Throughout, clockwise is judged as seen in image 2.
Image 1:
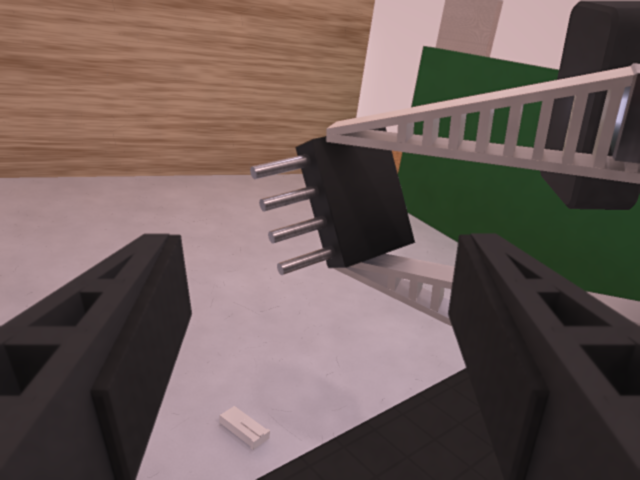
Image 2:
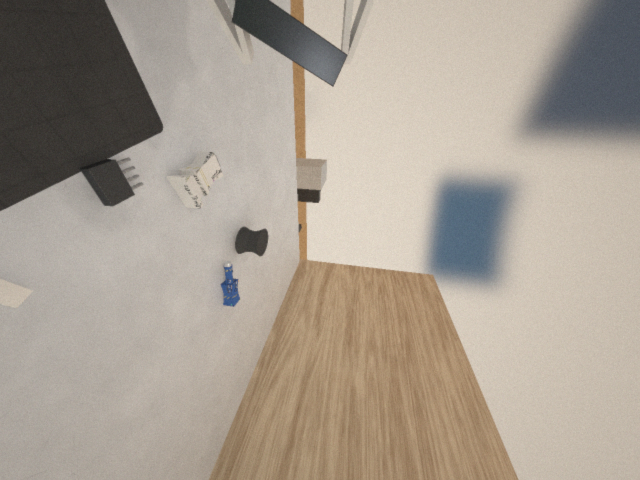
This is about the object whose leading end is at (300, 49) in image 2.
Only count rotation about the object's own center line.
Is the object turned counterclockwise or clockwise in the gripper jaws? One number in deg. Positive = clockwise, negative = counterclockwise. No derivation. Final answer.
27
